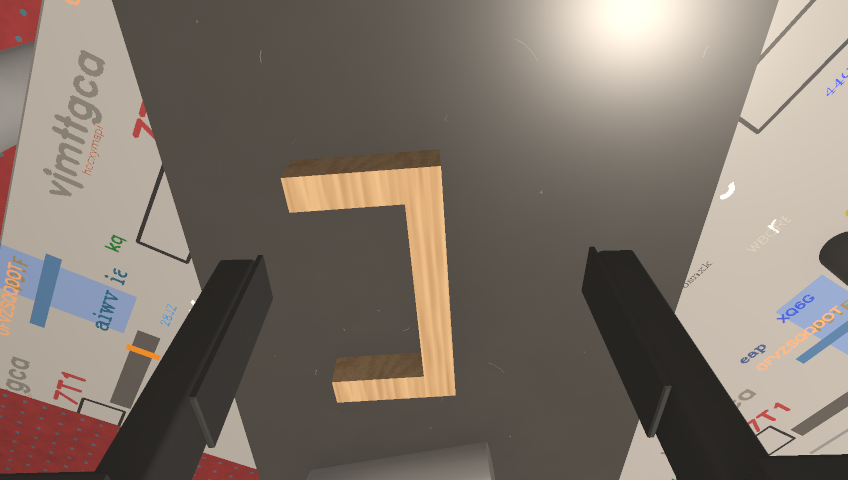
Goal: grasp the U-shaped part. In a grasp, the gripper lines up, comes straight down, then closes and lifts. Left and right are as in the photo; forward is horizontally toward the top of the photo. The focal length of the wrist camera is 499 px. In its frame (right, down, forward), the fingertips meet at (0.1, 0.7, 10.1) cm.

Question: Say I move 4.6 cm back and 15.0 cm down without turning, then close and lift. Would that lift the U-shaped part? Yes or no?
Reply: No

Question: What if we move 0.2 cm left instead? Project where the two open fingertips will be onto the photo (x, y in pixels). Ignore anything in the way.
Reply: (257, 276) and (573, 269)

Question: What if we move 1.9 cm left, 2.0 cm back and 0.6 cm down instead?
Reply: (209, 329) and (483, 322)
